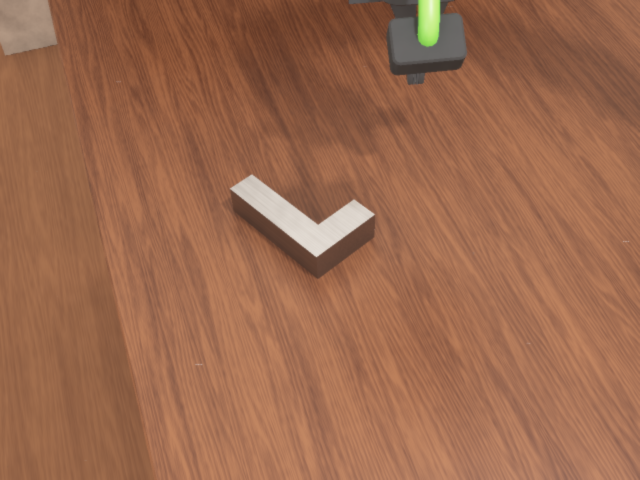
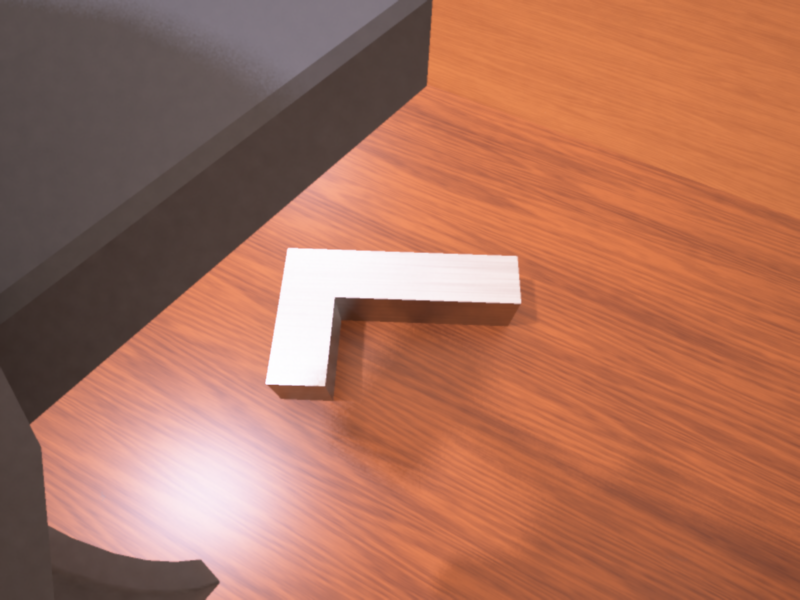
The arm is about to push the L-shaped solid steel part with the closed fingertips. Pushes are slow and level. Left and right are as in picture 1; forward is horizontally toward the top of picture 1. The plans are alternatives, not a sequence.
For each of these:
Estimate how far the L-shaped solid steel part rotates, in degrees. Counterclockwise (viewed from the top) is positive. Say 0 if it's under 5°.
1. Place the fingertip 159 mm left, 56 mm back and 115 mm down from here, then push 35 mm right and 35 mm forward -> -30
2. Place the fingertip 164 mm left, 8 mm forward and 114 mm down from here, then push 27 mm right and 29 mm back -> 0
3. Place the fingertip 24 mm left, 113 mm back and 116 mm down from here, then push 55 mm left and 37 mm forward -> 0
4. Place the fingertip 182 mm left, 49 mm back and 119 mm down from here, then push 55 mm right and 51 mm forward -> -34
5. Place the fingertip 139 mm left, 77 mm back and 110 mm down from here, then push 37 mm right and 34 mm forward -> -27
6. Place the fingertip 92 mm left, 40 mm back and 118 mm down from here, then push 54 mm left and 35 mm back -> 41
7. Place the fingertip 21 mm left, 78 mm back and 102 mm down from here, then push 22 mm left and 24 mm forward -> 9
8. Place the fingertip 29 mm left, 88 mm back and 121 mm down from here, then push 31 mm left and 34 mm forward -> 14
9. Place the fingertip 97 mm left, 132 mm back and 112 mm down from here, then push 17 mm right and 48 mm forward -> 16
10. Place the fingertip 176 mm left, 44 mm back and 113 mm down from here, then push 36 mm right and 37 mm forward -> -24
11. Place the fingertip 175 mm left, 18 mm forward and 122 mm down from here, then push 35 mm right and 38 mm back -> 0
